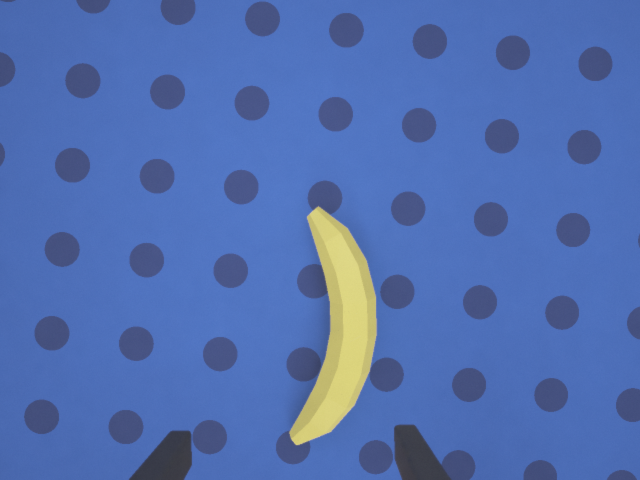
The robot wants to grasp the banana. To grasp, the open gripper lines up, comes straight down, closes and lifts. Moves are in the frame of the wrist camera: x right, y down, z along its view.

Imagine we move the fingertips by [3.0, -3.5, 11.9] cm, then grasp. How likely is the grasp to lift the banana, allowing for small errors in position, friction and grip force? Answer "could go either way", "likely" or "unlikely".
likely
